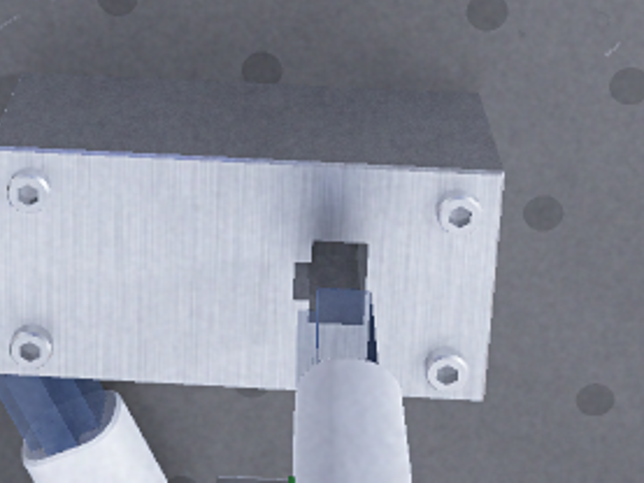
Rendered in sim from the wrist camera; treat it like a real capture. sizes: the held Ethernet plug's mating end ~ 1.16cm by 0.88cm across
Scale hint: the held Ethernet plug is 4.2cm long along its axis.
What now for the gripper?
It's lined up and straight, so push it straight in.

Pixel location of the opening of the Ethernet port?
[338, 283]

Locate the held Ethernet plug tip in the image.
[341, 328]

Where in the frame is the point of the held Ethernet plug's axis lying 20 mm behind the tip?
[348, 454]

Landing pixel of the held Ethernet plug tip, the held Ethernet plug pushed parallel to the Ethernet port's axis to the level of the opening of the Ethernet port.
[338, 281]

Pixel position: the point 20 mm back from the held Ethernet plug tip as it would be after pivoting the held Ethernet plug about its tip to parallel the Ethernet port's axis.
[350, 454]
